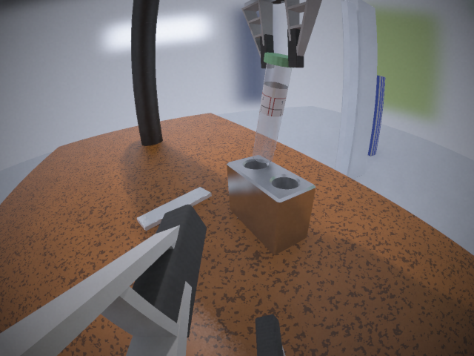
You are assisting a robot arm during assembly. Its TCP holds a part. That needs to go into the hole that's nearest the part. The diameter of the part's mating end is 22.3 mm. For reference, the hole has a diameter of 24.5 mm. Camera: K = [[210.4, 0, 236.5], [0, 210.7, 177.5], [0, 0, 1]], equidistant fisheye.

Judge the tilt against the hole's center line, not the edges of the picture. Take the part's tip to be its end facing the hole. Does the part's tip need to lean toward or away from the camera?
It needs to lean toward the camera.
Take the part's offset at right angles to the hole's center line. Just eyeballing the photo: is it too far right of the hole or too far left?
It's too far right.
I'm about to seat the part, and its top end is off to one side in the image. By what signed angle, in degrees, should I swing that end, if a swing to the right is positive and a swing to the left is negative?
-9°
